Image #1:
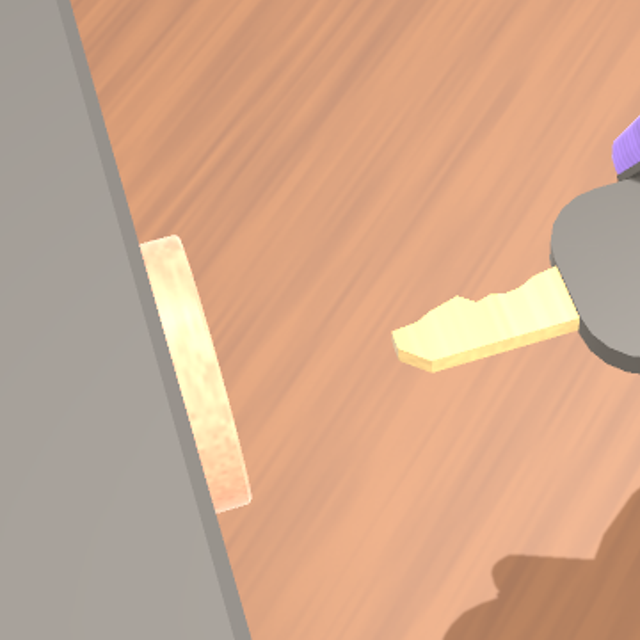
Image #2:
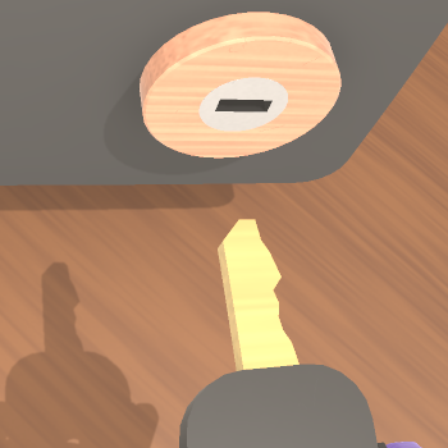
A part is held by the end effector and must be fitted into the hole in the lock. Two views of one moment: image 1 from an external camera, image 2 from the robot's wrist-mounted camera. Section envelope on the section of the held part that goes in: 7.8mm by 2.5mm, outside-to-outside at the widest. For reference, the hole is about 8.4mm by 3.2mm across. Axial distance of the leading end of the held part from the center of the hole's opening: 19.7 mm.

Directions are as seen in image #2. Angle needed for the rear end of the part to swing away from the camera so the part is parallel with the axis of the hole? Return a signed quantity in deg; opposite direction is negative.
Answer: 0

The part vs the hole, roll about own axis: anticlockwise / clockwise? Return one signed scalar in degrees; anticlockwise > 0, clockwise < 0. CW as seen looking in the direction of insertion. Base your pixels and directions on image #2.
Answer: -1

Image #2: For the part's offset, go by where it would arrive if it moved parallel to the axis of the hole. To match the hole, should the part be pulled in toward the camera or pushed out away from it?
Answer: Pushed out

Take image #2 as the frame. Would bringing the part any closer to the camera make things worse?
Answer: Yes
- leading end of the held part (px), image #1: [395, 346]
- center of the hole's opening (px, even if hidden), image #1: [214, 367]
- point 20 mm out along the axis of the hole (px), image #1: [388, 318]
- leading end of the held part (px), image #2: [244, 223]
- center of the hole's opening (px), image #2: [243, 105]
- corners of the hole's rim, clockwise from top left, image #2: [220, 98], [272, 100], [266, 112], [214, 111]
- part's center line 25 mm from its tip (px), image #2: [275, 406]
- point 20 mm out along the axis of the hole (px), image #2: [269, 225]
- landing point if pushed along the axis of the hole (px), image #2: [220, 105]
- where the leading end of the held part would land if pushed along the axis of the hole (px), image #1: [222, 395]
